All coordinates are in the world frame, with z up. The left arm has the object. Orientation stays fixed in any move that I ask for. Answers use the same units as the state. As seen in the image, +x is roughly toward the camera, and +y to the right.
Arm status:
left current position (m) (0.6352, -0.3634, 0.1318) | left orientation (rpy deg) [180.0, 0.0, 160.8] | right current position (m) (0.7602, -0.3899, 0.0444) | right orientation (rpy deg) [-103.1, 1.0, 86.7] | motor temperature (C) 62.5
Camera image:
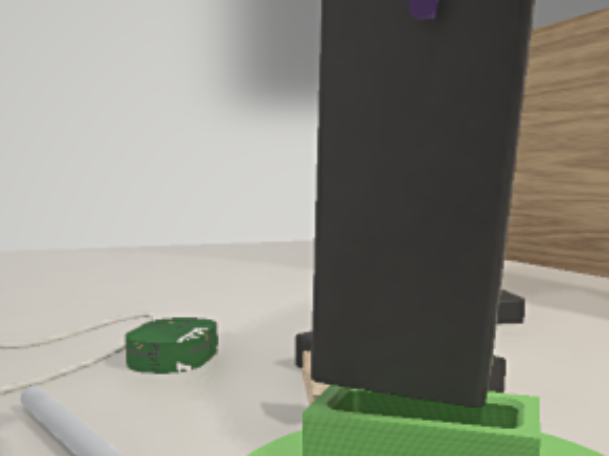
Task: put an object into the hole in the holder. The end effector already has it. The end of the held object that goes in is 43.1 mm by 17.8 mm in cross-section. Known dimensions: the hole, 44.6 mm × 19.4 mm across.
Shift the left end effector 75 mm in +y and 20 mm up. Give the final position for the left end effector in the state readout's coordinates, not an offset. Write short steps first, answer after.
Now at (0.6352, -0.3634, 0.1318)
Move by (0.0000, 0.0750, 0.0200)
x: 0.6352 + 0.0000 = 0.6352
y: -0.3634 + 0.0750 = -0.2884
z: 0.1318 + 0.0200 = 0.1518
Answer: (0.6352, -0.2884, 0.1518)
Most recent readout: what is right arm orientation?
[-103.1, 1.0, 86.7]
